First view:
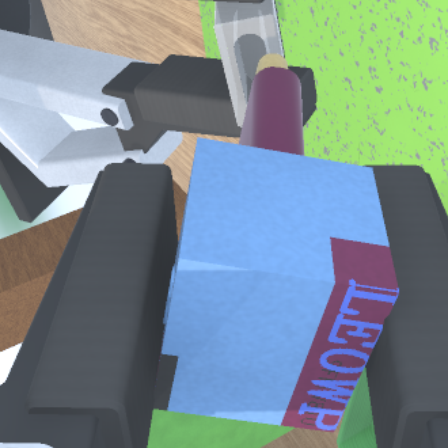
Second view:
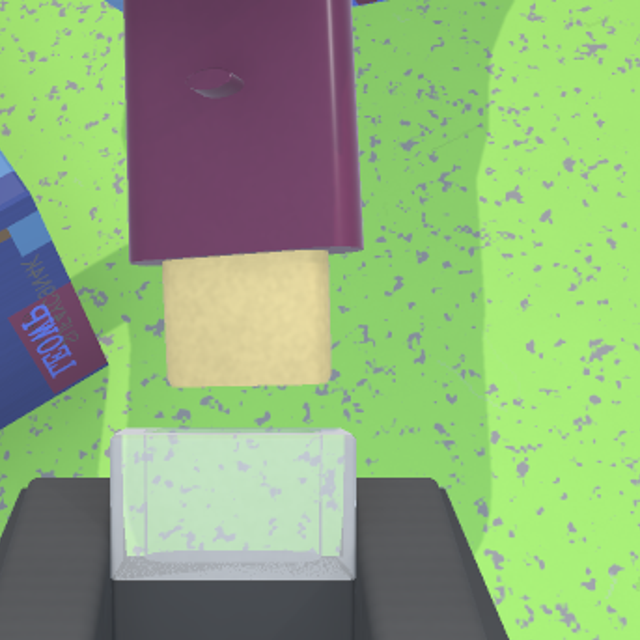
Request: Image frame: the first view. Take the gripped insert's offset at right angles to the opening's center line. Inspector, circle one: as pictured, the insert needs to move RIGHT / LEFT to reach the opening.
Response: Left
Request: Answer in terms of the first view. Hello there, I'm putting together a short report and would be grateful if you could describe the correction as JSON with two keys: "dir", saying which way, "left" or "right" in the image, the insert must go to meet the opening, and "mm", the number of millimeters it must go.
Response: {"dir": "left", "mm": 1.6}
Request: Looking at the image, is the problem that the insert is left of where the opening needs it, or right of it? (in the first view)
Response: It's right of it.
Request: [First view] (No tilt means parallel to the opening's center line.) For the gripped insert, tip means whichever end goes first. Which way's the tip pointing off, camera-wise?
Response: Away from the camera.
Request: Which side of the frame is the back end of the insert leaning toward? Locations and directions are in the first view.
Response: Left
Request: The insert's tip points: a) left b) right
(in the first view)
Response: b
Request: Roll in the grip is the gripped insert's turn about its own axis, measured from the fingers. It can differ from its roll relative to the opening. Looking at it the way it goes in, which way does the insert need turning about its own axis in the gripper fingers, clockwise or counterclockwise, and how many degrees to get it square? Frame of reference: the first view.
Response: 11° counterclockwise
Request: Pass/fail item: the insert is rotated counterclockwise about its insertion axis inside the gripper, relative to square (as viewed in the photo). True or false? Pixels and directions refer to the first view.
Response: False
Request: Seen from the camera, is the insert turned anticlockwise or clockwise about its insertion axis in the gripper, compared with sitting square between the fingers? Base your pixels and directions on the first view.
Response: Clockwise
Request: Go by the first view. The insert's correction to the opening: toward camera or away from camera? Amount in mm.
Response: Toward camera, 1.1 mm.
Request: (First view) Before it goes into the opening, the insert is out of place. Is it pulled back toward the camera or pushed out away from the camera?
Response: Pushed out
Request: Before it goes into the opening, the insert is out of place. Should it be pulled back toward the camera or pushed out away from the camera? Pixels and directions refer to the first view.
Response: Pulled back
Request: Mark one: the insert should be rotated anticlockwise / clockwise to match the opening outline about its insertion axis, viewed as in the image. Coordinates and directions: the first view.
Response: anticlockwise
